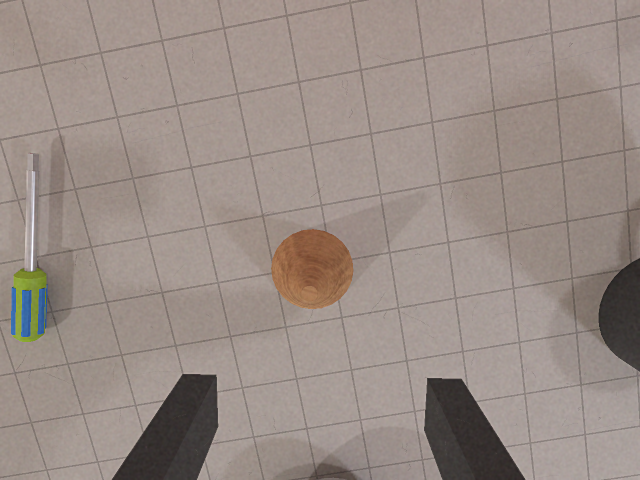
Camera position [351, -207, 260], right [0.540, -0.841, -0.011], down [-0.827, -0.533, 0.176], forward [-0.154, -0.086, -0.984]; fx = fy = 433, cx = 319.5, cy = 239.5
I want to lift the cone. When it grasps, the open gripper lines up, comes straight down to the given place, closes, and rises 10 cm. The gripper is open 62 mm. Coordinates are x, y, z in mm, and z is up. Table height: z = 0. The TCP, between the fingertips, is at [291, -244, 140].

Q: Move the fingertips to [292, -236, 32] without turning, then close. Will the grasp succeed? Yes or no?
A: Yes

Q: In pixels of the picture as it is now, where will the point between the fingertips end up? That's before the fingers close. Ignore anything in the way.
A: [311, 284]

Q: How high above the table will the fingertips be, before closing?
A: 32 mm

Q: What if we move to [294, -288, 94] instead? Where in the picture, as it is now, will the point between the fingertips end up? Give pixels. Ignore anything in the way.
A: [415, 385]
